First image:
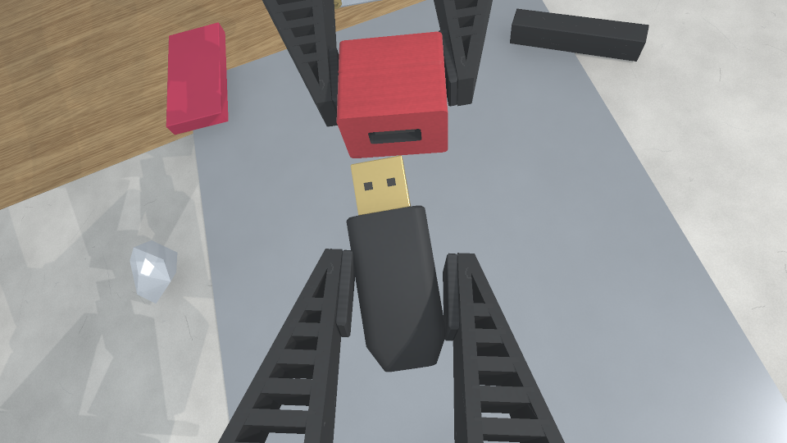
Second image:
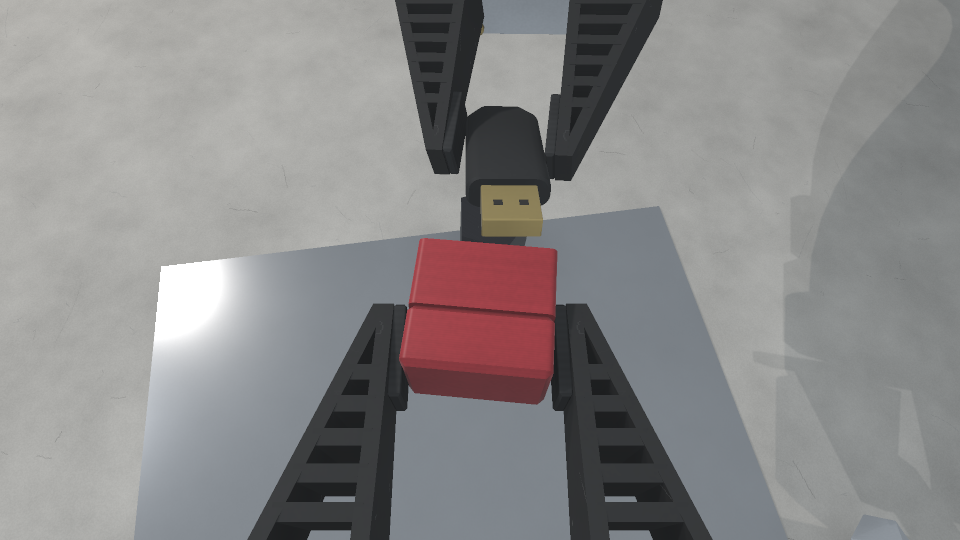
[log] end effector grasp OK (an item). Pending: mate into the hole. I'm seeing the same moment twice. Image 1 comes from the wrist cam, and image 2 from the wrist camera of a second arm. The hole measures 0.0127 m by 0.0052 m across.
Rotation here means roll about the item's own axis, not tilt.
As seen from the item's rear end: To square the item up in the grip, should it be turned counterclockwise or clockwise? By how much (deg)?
4 degrees clockwise
